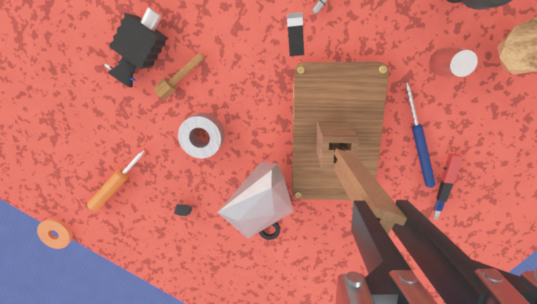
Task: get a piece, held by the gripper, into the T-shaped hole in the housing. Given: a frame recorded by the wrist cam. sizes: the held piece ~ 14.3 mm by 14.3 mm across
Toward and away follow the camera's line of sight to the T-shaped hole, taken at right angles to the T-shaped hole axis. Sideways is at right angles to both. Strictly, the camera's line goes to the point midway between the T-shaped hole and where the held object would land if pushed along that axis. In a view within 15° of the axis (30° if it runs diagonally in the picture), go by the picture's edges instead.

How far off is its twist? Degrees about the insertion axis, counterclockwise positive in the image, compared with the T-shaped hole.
-19
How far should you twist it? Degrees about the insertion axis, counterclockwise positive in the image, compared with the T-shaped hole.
+19
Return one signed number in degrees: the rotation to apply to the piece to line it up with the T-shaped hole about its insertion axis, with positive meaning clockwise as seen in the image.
-19
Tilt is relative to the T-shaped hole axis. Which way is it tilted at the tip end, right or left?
left
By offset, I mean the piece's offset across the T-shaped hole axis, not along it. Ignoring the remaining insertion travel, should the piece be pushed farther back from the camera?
No.
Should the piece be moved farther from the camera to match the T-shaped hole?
No
